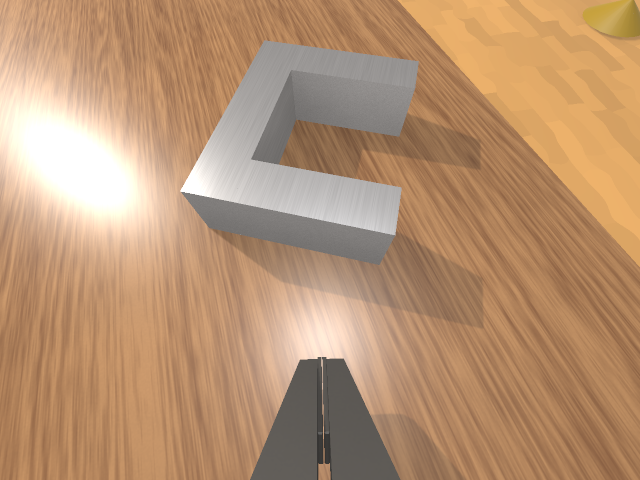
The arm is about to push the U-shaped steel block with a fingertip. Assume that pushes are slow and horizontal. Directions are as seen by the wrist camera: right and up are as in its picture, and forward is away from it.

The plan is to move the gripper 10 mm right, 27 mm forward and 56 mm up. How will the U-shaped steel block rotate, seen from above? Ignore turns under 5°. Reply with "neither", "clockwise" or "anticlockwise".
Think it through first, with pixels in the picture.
The push goes from (322, 369) to (347, 201).
In the picture, it goes mostly up.
The center of mass is at (300, 139).
The push's line passes right of the center of mass.
Pushing up, right of the center of mass, turns it counterclockwise.
Answer: anticlockwise
